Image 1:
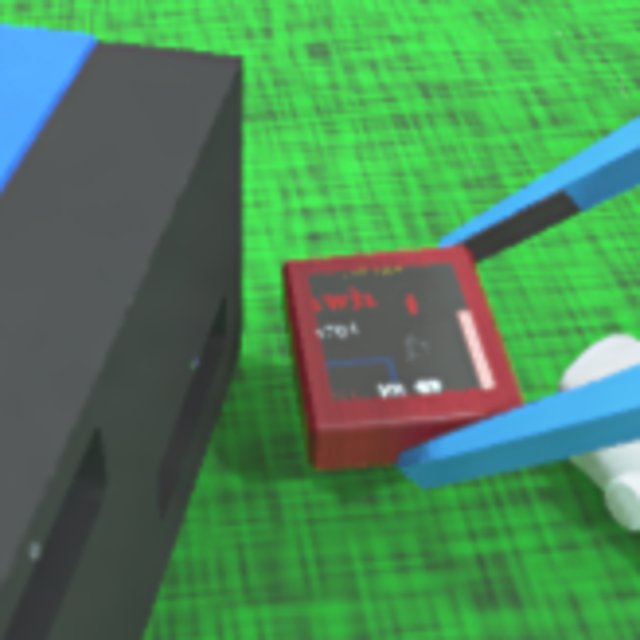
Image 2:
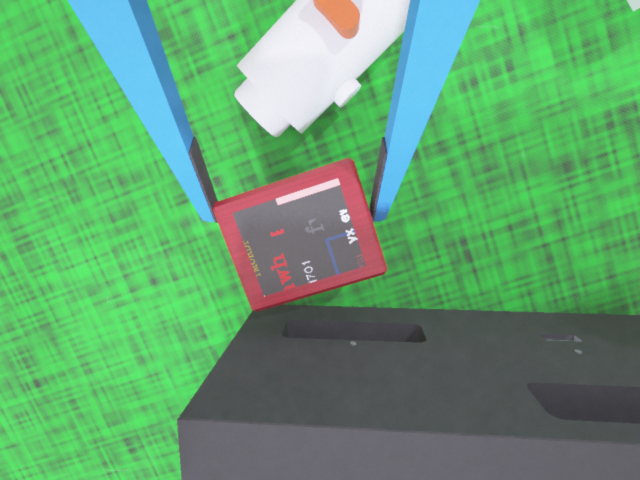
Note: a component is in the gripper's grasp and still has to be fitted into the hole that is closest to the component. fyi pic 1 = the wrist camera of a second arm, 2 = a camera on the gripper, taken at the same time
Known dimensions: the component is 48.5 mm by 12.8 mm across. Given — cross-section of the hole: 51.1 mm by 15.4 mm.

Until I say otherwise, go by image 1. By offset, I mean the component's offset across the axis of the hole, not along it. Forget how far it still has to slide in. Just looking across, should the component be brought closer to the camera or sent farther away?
closer

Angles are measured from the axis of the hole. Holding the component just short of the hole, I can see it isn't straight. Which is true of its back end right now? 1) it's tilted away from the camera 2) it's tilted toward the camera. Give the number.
1

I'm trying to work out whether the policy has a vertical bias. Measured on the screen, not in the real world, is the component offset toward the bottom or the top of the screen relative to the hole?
Top

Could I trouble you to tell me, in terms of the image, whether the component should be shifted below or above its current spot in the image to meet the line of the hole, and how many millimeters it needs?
Below, 11.4 mm

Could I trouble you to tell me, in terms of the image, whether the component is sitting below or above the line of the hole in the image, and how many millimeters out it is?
Above, 11.4 mm

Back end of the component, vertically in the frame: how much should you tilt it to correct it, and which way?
14.3°, down

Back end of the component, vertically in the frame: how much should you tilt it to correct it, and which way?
14.3°, down

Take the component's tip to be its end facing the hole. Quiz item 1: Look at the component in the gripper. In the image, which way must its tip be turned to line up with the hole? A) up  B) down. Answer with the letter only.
A
